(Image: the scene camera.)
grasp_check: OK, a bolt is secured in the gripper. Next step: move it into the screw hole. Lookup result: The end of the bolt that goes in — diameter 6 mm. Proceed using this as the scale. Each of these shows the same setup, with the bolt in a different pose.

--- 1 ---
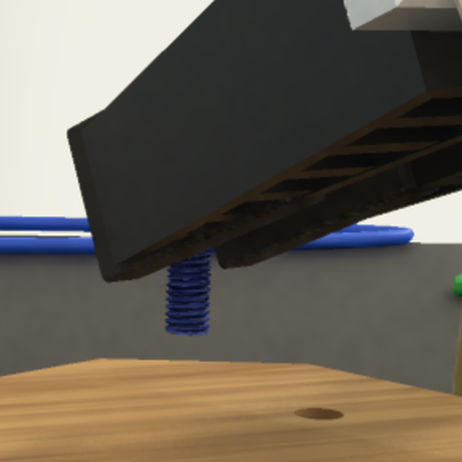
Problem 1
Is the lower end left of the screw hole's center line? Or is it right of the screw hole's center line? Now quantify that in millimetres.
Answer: 17.7 mm left
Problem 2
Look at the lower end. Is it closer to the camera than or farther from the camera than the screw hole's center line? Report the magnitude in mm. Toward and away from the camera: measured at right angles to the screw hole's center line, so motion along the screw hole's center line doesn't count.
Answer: 0.8 mm farther
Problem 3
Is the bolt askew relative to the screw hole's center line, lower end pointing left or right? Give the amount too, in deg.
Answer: 0 degrees
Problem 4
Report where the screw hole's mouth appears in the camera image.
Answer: [319, 413]
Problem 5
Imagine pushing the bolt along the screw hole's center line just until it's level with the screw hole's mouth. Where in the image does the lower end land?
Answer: [184, 406]
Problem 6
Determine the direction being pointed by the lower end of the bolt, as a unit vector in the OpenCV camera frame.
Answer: [-0.03, 0.98, 0.19]

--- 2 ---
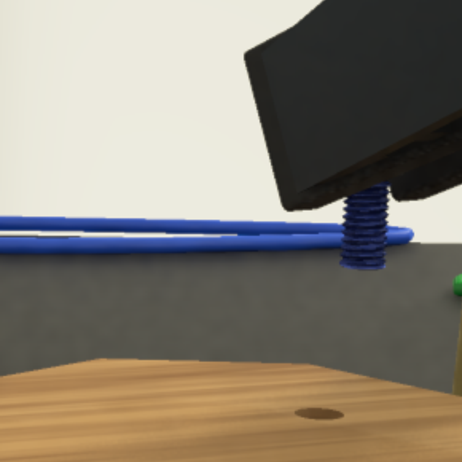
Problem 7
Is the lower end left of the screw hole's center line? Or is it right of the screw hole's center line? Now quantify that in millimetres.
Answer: 4.5 mm right
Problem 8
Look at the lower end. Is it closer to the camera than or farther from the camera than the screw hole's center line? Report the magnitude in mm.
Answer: 4.4 mm closer
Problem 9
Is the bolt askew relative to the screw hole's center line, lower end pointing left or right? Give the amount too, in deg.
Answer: 0 degrees
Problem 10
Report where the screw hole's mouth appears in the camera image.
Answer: [319, 413]
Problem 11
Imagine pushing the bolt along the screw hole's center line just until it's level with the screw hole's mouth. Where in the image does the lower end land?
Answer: [353, 423]
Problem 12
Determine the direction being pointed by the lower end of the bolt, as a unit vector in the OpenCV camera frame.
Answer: [-0.03, 0.98, 0.22]

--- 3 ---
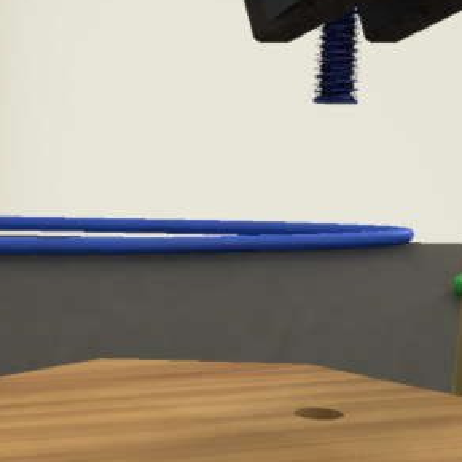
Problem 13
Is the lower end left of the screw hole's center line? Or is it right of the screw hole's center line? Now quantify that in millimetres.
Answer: 0.0 mm
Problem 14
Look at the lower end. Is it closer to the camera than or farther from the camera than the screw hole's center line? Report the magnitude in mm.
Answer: 0.0 mm
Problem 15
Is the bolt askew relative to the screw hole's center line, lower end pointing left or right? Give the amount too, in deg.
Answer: 0 degrees
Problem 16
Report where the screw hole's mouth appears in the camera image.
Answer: [319, 413]
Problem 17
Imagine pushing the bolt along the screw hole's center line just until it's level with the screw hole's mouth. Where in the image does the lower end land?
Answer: [319, 413]
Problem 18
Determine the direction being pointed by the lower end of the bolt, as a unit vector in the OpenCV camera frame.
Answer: [-0.03, 0.98, 0.19]
